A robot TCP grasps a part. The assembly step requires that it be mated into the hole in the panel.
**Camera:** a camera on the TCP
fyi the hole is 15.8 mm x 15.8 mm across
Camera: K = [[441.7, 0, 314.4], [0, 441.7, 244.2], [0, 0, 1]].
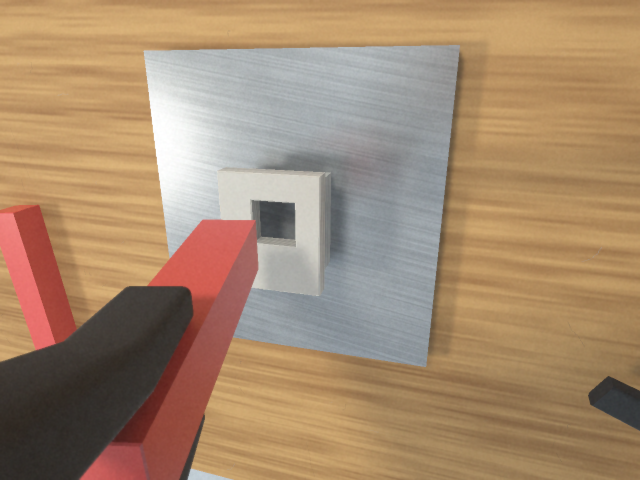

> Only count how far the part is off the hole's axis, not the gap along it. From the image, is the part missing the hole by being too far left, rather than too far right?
Yes
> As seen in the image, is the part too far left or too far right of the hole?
Too far left
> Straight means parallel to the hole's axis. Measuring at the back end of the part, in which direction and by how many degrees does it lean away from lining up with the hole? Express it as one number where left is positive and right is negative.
-12.2°
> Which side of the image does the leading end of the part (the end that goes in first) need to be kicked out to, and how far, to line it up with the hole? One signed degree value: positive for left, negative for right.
-12.2°
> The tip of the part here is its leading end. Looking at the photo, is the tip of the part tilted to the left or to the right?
To the left.
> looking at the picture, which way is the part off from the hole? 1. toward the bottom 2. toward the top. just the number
2
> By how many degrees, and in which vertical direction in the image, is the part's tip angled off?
2.6° up
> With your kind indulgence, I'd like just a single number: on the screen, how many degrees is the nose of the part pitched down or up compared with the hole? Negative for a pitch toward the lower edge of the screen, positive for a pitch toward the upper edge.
+2.6°
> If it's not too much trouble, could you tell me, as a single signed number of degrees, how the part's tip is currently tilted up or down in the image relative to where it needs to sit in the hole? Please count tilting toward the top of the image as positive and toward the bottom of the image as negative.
+2.6°
